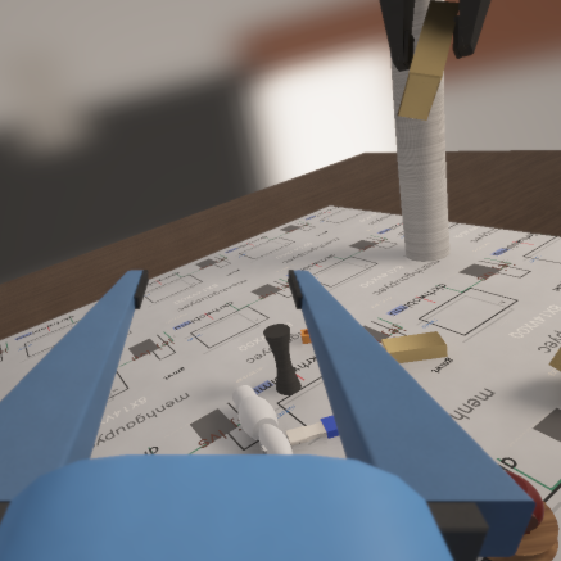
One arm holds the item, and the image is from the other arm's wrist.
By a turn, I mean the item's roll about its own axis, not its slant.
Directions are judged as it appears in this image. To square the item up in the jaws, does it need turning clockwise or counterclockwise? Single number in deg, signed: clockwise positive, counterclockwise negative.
-25
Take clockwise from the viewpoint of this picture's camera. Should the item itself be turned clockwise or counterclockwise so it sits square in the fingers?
Counterclockwise
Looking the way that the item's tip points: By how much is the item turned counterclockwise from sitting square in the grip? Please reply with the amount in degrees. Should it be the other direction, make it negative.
25
